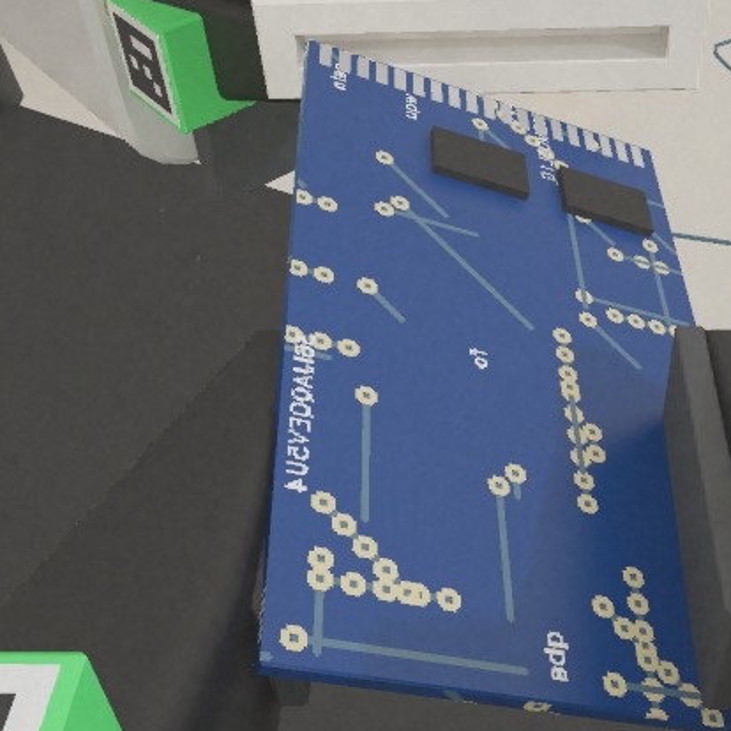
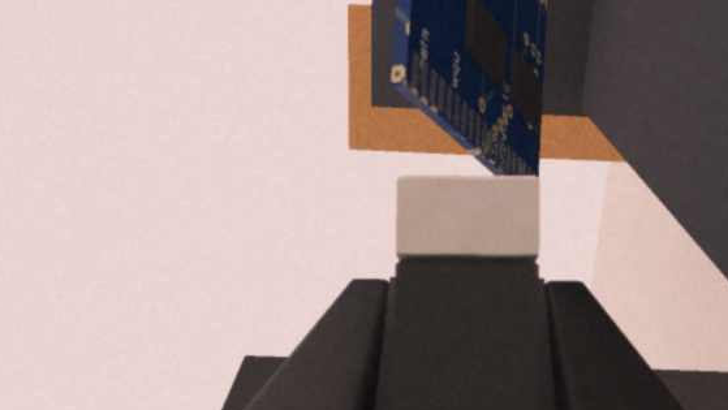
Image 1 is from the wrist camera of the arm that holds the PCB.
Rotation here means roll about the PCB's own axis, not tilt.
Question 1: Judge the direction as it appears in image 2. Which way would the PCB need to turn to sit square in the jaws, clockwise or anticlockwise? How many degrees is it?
clockwise, 24 degrees
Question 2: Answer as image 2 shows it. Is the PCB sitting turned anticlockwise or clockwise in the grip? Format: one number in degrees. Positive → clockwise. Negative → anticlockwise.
-24
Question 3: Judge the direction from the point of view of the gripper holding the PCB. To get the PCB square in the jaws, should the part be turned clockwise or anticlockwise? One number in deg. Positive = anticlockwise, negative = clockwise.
24
